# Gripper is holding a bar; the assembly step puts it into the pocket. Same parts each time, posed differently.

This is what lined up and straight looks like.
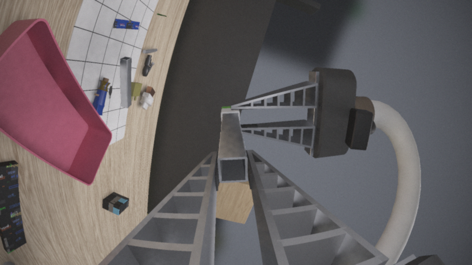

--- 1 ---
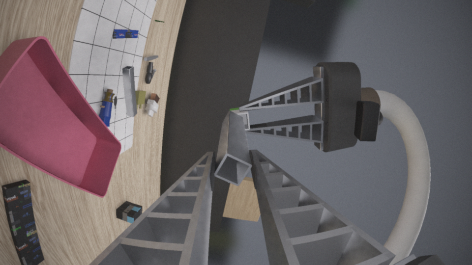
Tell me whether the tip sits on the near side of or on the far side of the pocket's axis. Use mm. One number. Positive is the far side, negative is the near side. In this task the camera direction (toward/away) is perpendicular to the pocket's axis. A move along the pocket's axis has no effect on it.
-4.4
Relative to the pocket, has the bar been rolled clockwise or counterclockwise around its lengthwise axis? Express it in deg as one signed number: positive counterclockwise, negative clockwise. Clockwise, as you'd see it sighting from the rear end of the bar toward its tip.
-35
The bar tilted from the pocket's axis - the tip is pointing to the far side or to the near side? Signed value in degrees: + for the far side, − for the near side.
0
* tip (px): [232, 120]
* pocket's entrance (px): [240, 122]
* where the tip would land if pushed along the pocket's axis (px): [232, 120]

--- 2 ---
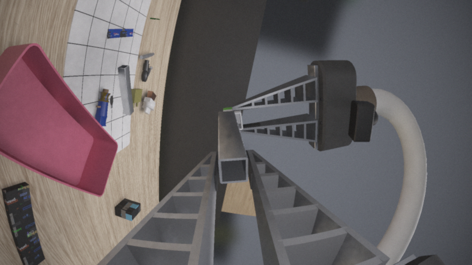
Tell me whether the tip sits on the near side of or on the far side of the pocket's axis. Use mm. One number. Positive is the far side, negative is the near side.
-5.5
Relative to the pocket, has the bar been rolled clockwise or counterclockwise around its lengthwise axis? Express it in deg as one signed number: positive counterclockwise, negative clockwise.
-5
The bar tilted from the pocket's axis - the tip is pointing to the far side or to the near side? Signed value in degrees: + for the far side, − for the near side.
0
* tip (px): [226, 118]
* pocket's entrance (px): [233, 122]
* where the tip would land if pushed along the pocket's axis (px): [226, 118]

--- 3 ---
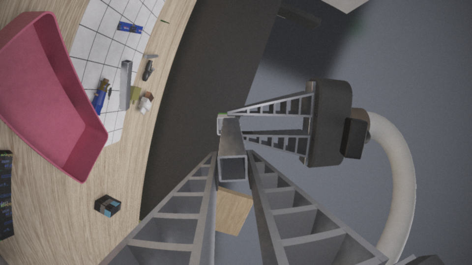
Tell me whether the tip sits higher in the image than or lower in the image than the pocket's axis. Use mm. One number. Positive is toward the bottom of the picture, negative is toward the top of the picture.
-1.8
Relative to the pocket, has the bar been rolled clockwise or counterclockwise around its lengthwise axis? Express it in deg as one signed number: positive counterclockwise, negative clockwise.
3
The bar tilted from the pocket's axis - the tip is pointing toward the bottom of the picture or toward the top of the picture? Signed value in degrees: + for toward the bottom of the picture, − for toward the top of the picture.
-1
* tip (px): [231, 125]
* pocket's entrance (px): [226, 126]
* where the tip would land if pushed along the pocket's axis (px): [231, 124]

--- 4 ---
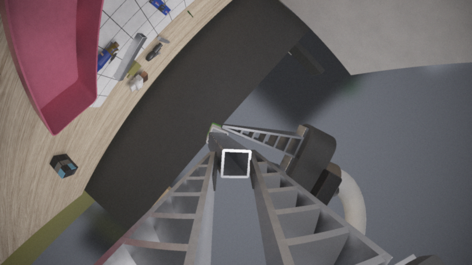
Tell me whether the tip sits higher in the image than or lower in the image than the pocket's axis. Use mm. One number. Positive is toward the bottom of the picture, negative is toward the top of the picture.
0.3
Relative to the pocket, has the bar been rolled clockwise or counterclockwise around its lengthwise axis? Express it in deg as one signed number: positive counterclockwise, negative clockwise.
18
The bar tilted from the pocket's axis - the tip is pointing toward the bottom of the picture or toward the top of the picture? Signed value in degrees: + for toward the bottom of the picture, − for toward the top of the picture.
7
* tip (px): [216, 140]
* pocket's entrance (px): [217, 138]
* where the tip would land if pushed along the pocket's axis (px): [216, 138]
